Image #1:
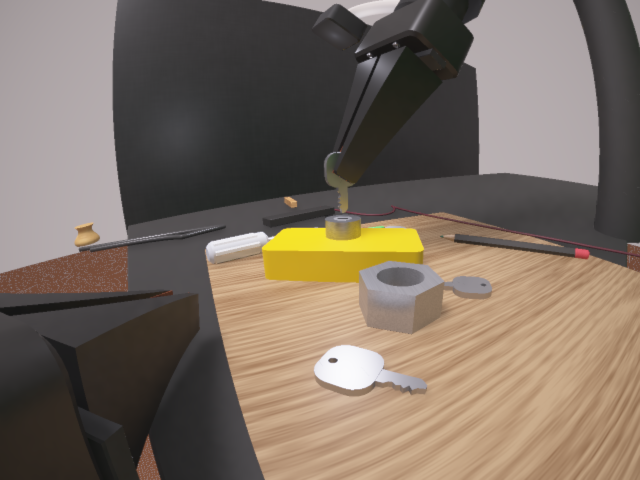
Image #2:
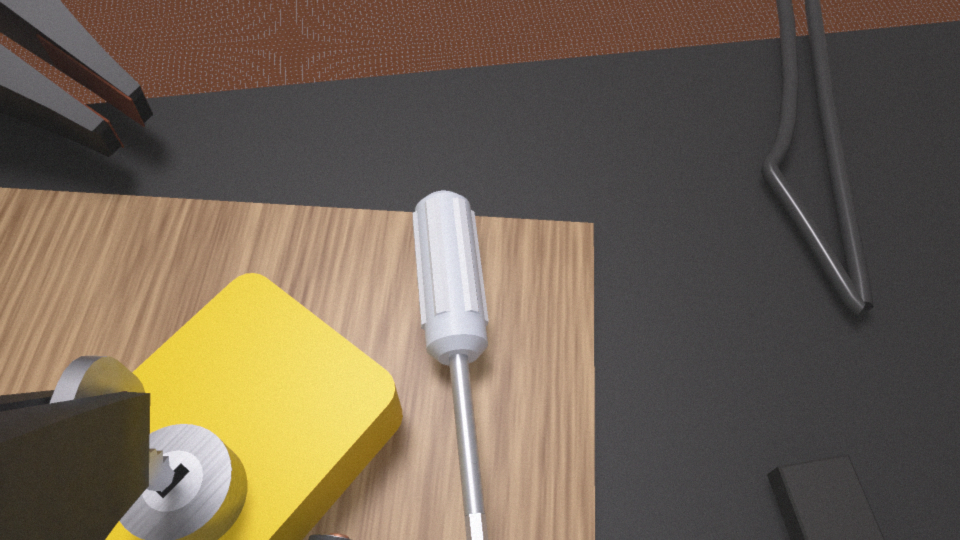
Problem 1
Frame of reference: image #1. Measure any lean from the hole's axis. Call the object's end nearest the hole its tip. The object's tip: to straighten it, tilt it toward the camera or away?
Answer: Toward, by 2°.

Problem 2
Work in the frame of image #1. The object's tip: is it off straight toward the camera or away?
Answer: Away, by 2°.

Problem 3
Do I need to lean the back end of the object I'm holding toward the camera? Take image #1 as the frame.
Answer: No.
